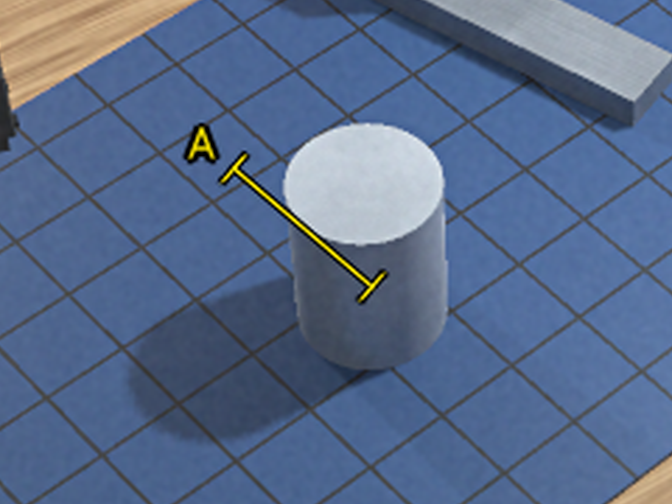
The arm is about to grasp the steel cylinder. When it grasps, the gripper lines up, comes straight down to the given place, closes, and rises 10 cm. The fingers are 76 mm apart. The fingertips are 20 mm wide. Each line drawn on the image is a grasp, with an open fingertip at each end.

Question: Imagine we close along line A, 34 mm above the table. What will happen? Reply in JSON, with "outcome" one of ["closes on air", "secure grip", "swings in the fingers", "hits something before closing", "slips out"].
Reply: {"outcome": "hits something before closing"}
